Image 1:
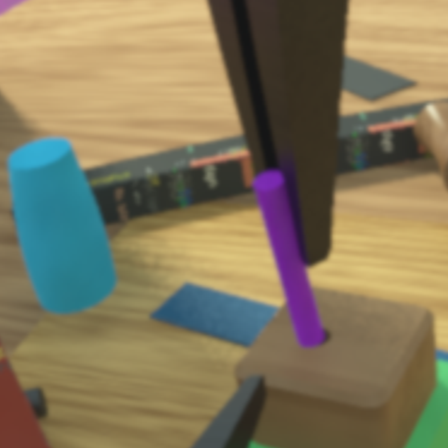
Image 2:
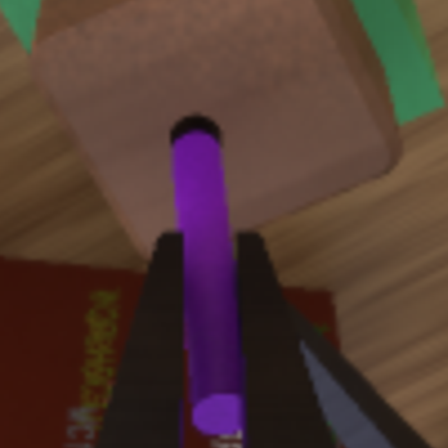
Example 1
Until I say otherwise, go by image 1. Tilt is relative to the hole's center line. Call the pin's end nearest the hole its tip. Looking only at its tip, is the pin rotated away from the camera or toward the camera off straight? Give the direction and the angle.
Away from the camera, 7°
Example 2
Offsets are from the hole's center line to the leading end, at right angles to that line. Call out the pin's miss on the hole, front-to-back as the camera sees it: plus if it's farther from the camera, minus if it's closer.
-1 mm
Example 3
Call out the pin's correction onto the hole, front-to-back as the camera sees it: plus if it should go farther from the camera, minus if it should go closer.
+1 mm
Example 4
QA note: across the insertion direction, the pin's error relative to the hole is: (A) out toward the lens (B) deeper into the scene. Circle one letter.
A
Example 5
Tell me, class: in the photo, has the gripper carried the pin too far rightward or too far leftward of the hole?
It has carried it too far leftward.
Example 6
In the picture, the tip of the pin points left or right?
right
